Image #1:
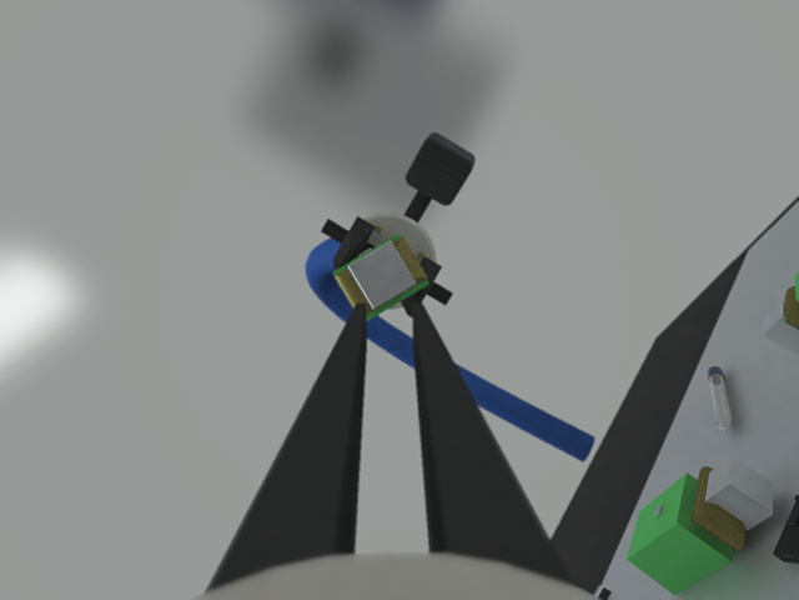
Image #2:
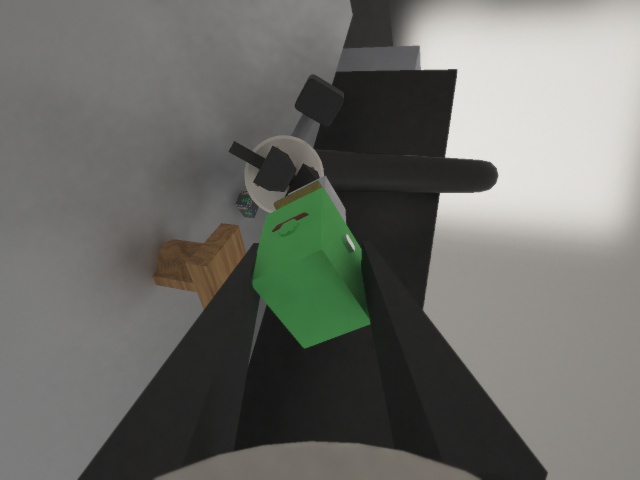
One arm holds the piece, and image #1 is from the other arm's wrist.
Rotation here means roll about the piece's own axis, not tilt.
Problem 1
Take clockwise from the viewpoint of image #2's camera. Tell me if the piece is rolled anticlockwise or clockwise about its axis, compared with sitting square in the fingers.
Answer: anticlockwise

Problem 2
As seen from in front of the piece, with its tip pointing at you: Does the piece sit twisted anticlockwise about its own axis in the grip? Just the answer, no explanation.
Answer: no

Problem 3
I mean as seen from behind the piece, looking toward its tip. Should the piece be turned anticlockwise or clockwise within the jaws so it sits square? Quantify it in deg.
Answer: 29 degrees clockwise
